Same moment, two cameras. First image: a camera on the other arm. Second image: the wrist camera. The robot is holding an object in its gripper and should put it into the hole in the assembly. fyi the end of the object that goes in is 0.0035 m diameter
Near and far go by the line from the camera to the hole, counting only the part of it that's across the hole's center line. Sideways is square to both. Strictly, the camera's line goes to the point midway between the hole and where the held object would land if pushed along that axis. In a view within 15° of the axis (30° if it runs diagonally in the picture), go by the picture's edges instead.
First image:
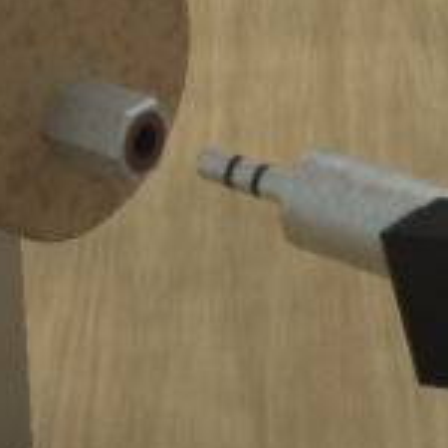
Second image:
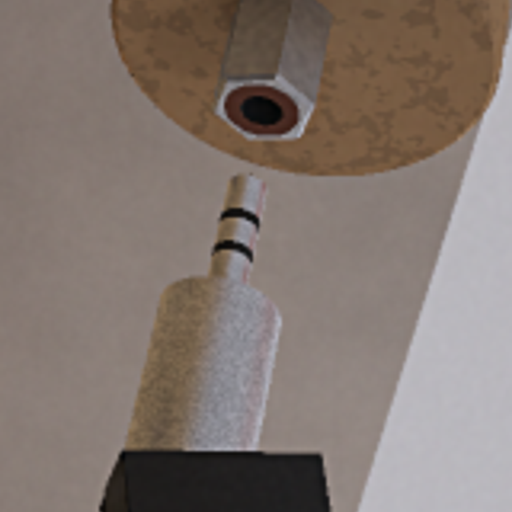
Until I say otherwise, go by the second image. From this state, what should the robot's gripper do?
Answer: It's lined up and straight, so slide it straight in.
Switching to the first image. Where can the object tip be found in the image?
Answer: (203, 161)
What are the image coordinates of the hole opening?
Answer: (144, 142)
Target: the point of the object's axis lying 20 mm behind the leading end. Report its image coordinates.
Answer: (358, 213)
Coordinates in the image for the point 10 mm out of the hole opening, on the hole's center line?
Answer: (216, 166)
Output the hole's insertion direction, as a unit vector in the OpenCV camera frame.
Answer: [-0.73, -0.12, 0.67]
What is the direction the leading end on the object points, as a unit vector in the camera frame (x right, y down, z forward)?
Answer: [-0.73, -0.12, 0.67]
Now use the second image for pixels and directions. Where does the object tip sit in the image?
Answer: (248, 182)
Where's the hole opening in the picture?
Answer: (261, 110)
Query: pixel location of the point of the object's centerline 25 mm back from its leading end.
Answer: (196, 424)
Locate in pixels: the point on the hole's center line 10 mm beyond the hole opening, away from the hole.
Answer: (242, 197)
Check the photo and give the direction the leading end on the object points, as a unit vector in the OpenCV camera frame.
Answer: [0.16, -0.87, 0.47]
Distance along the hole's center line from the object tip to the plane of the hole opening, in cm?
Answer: 0.83 cm
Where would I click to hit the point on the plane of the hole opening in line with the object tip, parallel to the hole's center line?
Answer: (263, 110)
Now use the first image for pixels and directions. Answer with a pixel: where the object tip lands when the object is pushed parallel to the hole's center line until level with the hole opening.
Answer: (144, 141)
